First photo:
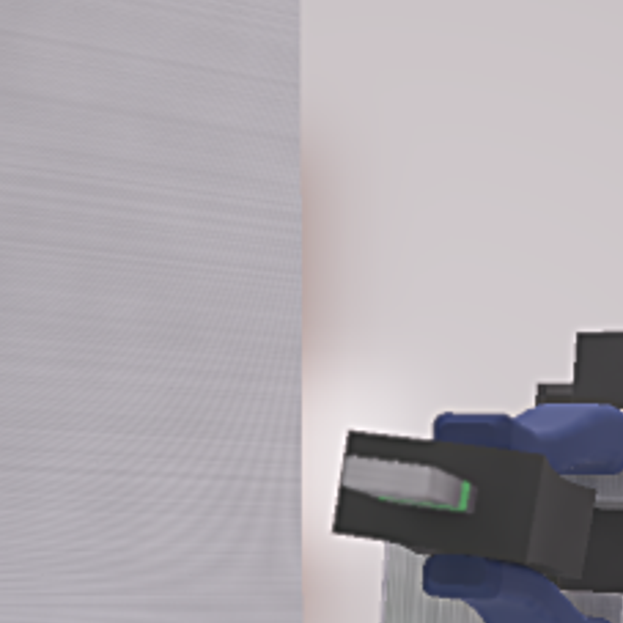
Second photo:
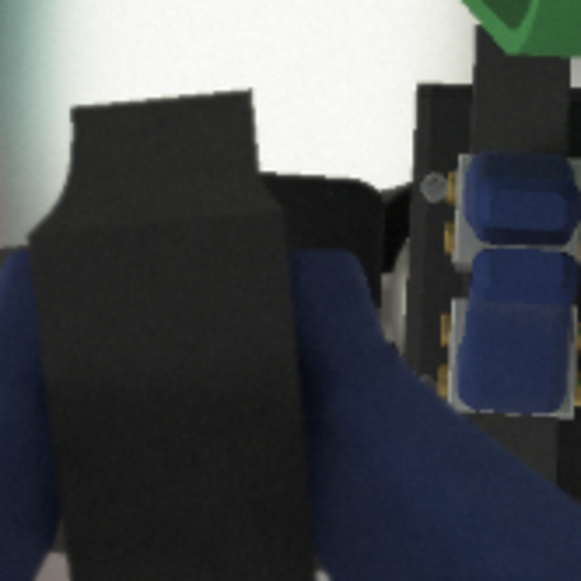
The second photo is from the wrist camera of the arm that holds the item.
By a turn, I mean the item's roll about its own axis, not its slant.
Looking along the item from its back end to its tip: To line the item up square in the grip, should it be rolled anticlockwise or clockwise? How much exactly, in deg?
6° clockwise
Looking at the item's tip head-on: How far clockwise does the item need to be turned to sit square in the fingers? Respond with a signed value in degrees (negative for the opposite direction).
-6
